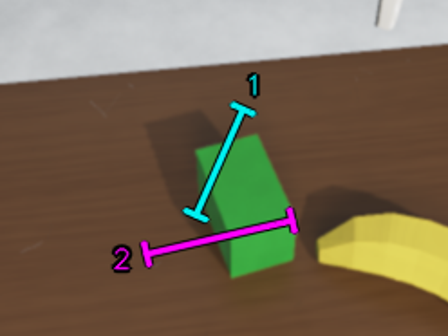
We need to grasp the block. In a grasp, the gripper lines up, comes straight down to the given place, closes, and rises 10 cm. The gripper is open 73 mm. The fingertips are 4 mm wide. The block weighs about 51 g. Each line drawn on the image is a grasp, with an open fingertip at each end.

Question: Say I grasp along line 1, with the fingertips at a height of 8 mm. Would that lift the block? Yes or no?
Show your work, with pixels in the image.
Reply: Open fingertips: [195, 215] and [243, 109]
Way in: clear.
The fingers overlap it by 26 mm from their tips.
They only catch its edge, so the first finger pushes it aside.
Answer: No
